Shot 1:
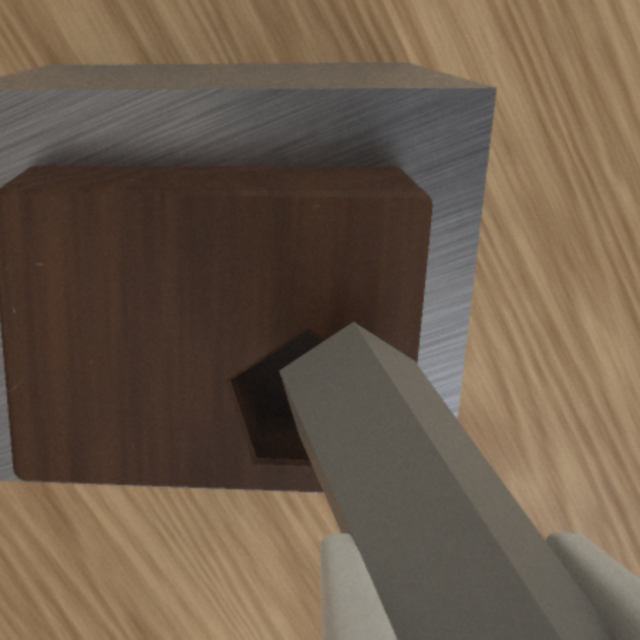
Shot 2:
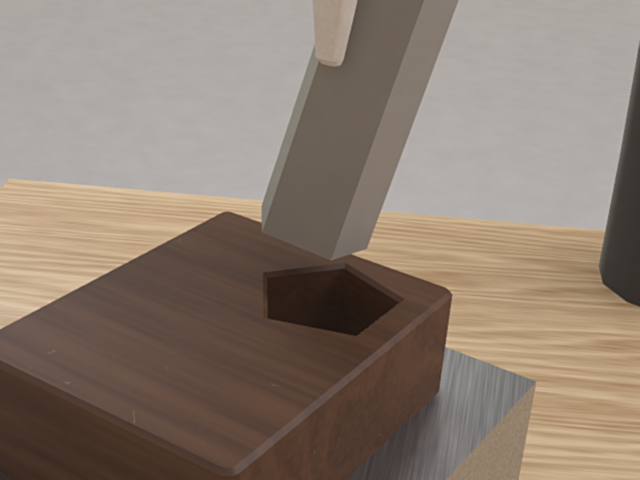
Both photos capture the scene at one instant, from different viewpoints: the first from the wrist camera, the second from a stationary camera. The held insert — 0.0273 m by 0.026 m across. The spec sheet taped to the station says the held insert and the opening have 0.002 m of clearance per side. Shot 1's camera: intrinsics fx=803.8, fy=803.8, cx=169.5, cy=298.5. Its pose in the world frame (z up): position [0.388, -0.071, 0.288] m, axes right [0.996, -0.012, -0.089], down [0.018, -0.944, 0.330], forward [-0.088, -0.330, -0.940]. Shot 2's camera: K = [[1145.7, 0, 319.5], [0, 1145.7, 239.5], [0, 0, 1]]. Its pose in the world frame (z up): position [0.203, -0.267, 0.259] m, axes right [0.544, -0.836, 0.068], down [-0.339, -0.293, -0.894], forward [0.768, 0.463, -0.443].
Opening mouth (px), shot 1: [304, 406]
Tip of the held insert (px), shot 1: [345, 384]
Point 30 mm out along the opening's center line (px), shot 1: [316, 482]
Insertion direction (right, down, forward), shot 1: [0.09, -0.33, 0.94]
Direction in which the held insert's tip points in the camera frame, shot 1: [-0.13, -0.47, 0.87]
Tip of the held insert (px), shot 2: [309, 232]
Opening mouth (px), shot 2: [326, 296]
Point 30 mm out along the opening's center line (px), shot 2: [336, 176]
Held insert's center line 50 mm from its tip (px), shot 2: [379, 29]
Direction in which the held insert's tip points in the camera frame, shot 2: [-0.31, 0.89, 0.34]
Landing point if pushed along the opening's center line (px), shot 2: [306, 272]
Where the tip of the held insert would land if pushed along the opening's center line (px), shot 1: [339, 363]
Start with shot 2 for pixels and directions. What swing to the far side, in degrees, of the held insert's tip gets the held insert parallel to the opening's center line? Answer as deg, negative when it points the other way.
5.8
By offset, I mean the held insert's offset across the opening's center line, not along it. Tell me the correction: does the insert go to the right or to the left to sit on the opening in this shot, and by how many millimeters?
To the right, 5.2 millimeters
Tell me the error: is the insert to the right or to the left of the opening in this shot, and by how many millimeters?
To the left, 5.2 millimeters
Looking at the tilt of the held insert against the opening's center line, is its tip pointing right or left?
Left
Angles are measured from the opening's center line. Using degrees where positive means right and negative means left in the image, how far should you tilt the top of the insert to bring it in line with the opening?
-14.1°
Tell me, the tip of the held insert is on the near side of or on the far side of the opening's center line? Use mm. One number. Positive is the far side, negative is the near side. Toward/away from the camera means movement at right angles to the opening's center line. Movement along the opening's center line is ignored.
11.1
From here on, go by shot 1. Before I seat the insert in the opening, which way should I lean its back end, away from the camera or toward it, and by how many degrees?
Toward the camera, by 11.8 degrees.
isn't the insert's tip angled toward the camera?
yes
